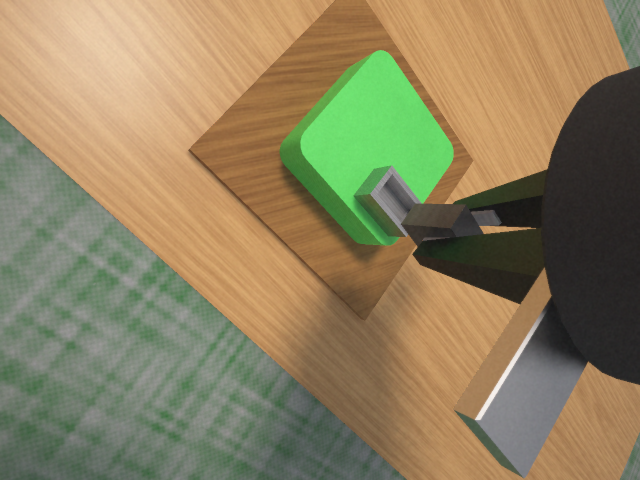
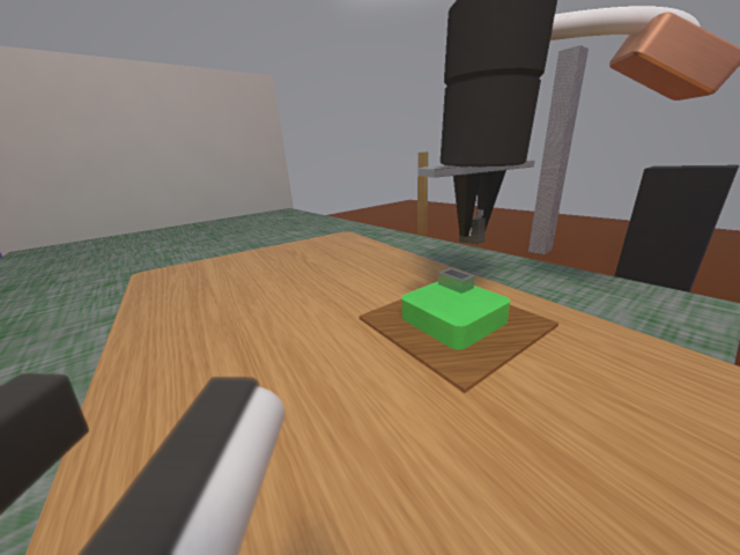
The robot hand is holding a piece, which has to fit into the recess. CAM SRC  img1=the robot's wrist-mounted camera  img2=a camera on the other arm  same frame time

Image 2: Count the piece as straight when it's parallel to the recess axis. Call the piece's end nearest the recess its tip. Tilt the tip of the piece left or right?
Left
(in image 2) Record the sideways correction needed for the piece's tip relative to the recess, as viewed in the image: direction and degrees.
Left, 4.1°
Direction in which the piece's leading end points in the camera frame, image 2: [0.11, 0.95, 0.31]
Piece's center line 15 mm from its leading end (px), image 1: (454, 235)
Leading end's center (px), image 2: (471, 242)
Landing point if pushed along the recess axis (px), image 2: (469, 269)
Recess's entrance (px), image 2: (456, 274)
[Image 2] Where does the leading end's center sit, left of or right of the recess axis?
Right
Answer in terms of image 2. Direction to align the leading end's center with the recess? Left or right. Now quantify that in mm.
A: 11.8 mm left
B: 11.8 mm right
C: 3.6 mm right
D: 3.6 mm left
A
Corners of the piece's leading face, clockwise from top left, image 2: (459, 242), (466, 240), (484, 242), (477, 244)
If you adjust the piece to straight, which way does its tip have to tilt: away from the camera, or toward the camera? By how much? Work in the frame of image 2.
Away from the camera, 3.2 degrees
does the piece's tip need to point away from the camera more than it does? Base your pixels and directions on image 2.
yes
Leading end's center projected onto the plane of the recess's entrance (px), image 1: (376, 231)
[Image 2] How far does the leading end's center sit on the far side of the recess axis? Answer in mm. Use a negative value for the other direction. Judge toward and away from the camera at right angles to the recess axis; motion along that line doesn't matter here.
14.3
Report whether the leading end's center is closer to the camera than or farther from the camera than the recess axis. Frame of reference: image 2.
Farther
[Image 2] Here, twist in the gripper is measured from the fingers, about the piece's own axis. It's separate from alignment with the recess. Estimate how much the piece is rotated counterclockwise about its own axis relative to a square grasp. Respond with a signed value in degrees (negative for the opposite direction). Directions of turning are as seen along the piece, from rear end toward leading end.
5.2
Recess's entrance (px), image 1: (399, 201)
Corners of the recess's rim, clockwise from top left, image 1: (392, 174), (419, 209), (406, 228), (377, 193)
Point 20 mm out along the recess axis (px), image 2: (457, 253)
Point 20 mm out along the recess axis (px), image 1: (432, 199)
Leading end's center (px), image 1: (421, 232)
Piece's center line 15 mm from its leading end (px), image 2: (471, 226)
